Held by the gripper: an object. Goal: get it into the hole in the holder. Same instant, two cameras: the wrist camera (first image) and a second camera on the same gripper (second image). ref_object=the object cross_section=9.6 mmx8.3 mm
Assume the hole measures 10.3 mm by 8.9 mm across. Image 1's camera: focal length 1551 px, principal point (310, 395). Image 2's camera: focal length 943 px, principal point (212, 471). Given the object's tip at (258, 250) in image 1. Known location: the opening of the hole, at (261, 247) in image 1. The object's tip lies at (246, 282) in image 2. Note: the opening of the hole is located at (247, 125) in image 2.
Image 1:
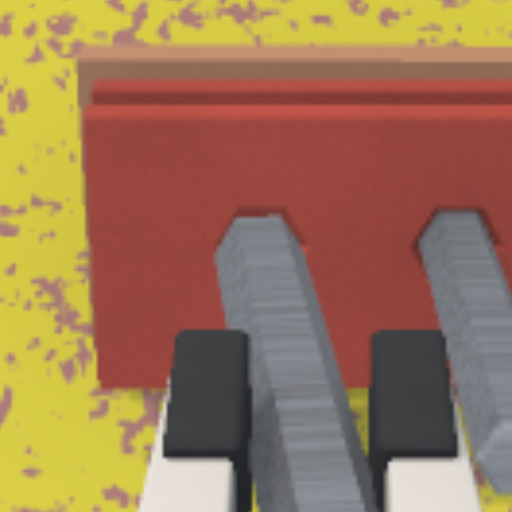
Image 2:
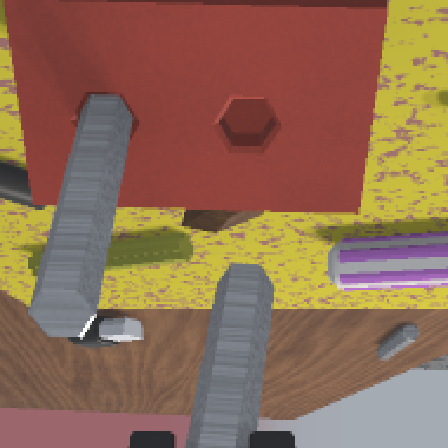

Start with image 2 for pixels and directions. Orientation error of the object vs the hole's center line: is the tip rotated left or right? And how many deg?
Right, 5°

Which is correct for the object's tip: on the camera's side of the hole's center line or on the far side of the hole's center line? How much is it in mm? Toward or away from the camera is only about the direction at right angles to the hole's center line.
Far side, 11.8 mm

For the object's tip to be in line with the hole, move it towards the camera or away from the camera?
Towards

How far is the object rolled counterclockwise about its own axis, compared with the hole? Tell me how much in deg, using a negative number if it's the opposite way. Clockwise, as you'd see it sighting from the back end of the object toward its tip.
1
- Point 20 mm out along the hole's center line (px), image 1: (262, 310)
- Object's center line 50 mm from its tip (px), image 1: (313, 484)
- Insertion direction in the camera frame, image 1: [-0.03, -0.46, 0.89]
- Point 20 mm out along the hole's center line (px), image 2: (246, 184)
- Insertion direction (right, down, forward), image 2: [0.03, -0.73, 0.68]
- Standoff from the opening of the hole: 30.6 mm
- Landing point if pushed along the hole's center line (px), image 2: (247, 185)
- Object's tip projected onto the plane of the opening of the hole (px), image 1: (257, 159)
